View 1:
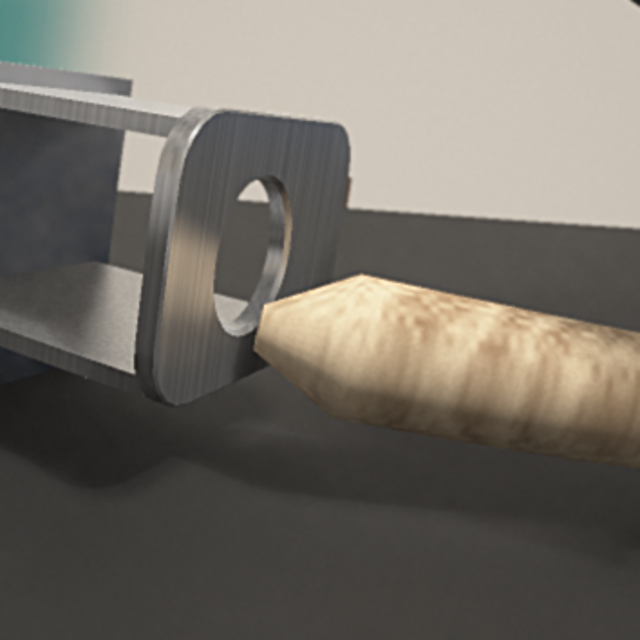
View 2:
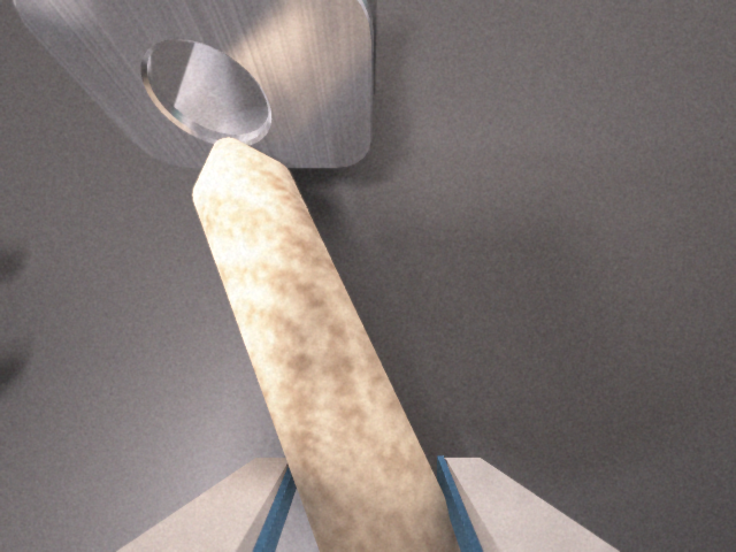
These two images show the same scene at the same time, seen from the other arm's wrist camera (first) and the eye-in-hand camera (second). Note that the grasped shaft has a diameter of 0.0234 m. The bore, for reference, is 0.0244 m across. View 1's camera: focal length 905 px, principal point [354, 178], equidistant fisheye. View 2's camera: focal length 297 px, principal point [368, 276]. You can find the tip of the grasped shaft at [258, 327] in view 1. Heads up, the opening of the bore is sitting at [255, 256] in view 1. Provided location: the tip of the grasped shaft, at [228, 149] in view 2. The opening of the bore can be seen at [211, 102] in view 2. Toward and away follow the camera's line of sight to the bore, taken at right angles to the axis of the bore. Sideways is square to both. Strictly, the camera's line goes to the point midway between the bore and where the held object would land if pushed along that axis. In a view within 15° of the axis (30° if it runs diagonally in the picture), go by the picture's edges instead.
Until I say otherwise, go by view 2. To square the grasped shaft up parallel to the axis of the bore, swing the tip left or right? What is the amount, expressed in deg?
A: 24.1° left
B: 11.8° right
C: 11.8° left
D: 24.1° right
D
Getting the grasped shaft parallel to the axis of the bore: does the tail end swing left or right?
left
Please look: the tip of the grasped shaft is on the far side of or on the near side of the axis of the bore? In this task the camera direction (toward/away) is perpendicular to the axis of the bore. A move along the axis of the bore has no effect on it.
far side
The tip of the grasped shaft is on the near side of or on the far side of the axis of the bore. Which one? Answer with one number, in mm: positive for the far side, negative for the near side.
9.5
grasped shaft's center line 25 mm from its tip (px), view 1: [410, 359]
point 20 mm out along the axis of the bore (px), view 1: [373, 283]
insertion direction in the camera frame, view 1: [-0.92, -0.17, 0.34]
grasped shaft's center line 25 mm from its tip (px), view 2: [261, 229]
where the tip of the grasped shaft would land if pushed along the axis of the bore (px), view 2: [230, 141]
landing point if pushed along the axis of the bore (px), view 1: [244, 323]
